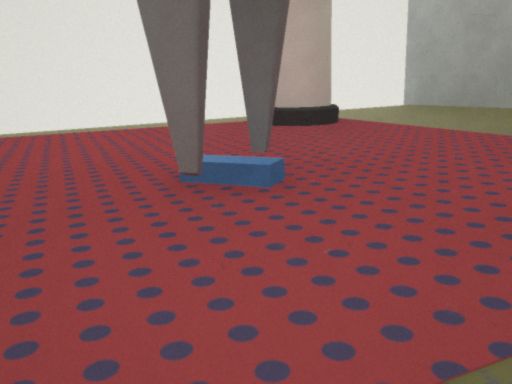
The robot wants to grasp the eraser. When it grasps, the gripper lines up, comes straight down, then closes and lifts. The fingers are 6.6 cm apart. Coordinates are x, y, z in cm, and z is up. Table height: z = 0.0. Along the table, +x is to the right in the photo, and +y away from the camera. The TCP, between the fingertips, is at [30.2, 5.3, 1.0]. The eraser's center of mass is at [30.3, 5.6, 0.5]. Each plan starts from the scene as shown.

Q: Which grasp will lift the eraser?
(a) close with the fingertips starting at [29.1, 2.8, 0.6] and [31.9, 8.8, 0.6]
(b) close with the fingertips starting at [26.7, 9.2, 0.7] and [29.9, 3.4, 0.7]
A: (a)

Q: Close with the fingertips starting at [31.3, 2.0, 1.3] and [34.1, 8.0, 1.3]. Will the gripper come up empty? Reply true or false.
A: true

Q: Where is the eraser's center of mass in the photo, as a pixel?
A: [231, 169]

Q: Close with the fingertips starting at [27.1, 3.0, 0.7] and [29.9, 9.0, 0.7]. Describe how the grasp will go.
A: It's held firmly, and lifts cleanly.

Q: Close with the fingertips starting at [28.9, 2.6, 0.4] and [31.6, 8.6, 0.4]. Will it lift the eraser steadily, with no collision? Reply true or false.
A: true

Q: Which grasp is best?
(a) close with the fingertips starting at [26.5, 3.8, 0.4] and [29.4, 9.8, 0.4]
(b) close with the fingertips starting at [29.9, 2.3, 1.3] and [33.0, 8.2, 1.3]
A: (a)
